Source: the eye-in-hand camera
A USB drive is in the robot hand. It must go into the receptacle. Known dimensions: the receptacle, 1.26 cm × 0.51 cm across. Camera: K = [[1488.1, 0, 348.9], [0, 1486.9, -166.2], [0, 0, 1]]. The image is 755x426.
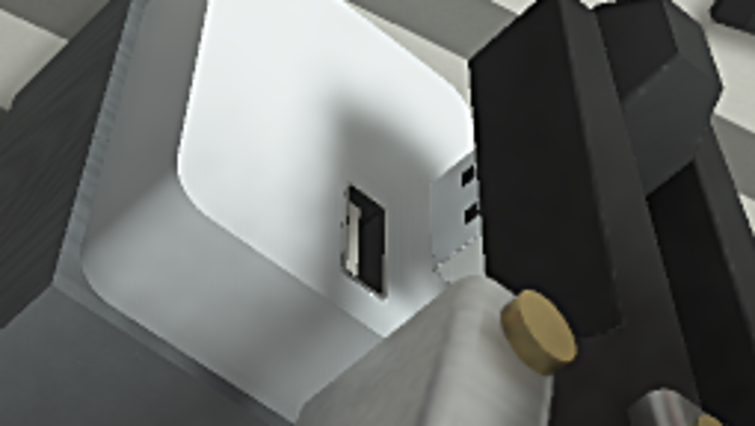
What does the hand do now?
Move the USB drive 5.0 mm toward the top of the picture. Then push it straight in.
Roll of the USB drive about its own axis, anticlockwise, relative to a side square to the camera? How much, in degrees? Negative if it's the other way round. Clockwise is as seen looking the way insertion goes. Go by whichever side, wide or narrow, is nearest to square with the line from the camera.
34
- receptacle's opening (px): x=365, y=238
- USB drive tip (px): x=446, y=239
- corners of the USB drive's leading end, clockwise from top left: x=426, y=186, x=459, y=209, x=466, y=296, x=432, y=272
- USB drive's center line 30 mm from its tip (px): x=674, y=53
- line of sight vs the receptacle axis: 59°
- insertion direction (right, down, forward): [-0.67, 0.65, 0.36]
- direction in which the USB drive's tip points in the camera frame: [-0.67, 0.66, 0.35]
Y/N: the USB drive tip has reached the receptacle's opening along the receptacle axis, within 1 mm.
no
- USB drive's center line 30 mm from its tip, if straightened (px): x=675, y=56
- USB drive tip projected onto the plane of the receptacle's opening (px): x=396, y=278
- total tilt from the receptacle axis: 1°
